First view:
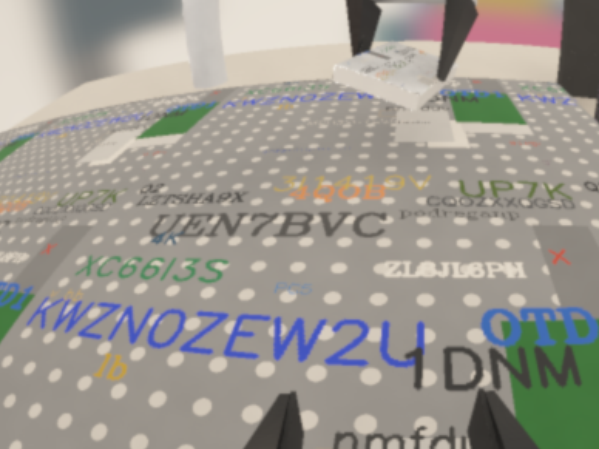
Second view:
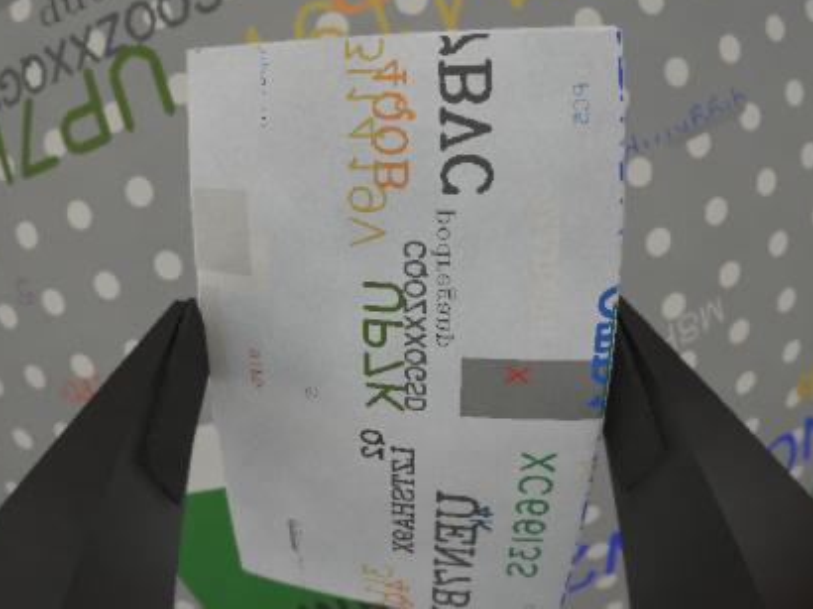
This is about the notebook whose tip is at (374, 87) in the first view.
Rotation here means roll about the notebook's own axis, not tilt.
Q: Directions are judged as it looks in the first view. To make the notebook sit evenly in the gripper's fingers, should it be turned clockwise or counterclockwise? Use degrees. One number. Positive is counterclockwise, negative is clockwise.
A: 16

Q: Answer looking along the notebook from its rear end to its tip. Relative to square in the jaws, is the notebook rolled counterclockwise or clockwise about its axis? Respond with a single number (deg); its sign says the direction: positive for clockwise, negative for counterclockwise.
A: -16

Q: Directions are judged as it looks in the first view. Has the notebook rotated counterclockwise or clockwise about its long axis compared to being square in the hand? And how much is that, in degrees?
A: 16° clockwise
